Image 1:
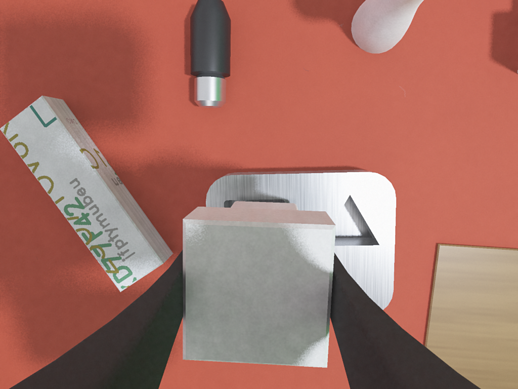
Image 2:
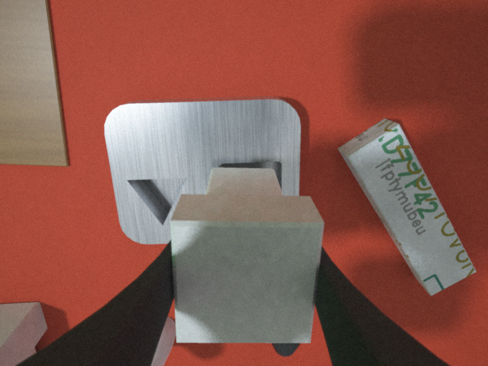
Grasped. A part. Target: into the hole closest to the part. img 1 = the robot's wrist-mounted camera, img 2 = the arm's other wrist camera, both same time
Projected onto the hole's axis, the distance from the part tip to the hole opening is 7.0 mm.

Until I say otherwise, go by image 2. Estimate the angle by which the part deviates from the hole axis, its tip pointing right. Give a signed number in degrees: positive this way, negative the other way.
1
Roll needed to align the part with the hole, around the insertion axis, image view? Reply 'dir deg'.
ccw 3
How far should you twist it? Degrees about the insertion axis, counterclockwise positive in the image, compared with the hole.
+3
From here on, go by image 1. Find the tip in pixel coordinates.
[264, 233]
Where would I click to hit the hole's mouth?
[255, 229]
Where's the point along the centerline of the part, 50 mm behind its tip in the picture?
[258, 275]
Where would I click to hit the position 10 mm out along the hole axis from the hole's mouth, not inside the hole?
[253, 235]
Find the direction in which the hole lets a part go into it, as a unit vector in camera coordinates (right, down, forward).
[0.06, -0.14, 0.99]
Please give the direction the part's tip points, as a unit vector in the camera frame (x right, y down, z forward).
[0.05, -0.14, 0.99]
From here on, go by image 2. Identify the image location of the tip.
[242, 197]
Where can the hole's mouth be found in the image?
[251, 191]
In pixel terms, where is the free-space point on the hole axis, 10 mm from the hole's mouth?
[252, 199]
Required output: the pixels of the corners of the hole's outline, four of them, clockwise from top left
[219, 163], [281, 161], [281, 217], [223, 219]
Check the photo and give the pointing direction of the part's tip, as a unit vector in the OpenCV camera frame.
[-0.02, -0.34, 0.94]
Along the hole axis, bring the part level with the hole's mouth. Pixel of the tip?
[241, 192]
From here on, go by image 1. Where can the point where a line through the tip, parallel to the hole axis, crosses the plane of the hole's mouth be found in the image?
[264, 229]
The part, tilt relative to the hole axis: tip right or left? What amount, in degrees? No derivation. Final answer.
Left, 1 degree
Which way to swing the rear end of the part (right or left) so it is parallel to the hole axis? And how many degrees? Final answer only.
Left, 1 degree
